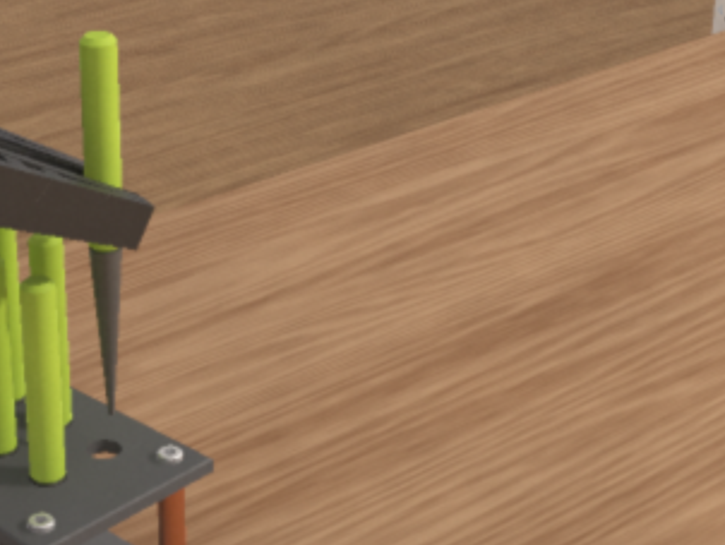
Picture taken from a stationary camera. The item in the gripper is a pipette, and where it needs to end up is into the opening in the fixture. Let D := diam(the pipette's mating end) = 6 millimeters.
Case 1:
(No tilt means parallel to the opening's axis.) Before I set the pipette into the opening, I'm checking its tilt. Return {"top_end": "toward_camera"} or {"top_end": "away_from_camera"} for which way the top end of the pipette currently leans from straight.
{"top_end": "toward_camera"}
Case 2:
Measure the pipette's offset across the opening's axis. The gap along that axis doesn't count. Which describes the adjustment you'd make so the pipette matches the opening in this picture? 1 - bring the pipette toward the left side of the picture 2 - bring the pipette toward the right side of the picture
1
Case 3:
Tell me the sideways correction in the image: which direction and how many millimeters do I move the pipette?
Left, 1.6 mm
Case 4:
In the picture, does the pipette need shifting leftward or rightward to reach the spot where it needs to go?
It needs shifting leftward.
